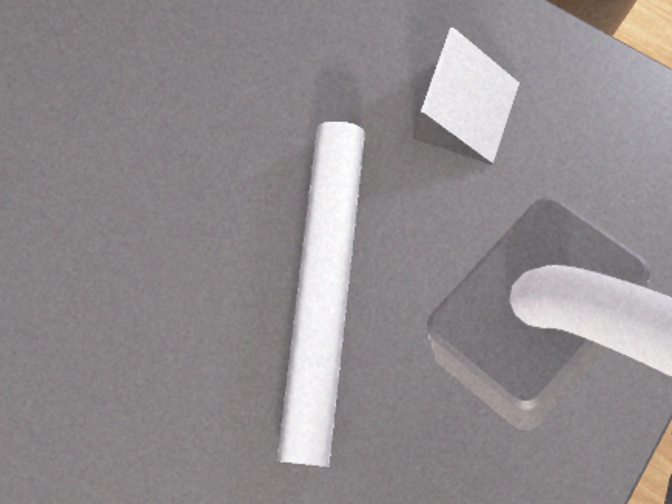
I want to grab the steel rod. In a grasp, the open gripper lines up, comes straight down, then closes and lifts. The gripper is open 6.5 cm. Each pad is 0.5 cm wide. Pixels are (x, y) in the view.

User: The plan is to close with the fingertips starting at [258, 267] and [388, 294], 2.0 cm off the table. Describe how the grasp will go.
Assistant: It slips out of the fingers as they lift.
